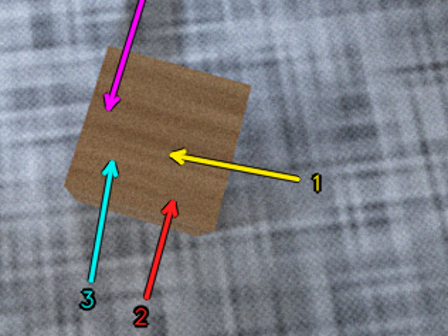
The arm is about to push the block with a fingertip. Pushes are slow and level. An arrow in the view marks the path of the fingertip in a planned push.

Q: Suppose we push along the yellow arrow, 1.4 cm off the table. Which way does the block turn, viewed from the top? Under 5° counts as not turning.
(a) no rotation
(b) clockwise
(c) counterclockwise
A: a
